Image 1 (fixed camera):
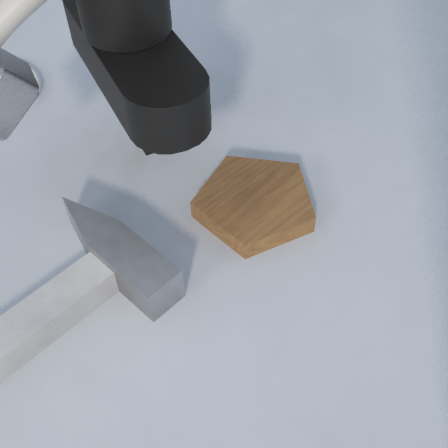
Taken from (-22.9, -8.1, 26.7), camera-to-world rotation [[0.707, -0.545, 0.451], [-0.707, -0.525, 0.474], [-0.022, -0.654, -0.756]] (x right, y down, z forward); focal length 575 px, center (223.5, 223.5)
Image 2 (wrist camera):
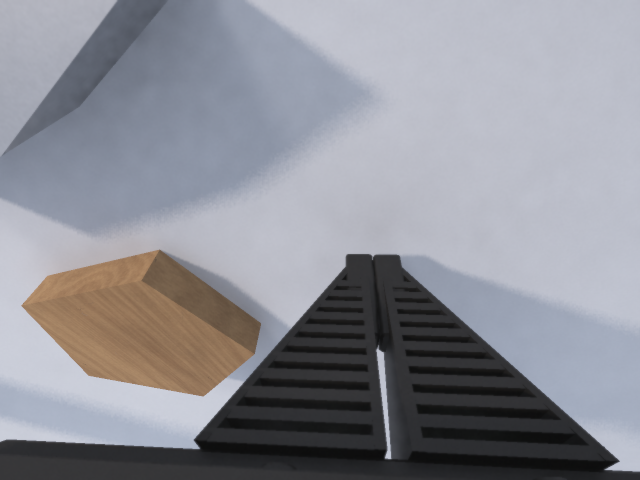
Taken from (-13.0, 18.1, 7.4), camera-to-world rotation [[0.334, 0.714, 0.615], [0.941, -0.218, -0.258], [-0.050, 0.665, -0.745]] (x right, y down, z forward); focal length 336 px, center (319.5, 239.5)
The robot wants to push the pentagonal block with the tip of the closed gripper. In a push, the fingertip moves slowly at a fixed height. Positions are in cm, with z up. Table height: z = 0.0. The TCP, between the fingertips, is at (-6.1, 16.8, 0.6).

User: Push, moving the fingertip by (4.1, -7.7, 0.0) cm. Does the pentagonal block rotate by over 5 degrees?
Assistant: Yes.

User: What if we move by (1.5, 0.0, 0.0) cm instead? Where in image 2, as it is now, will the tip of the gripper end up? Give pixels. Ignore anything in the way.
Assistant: (383, 294)
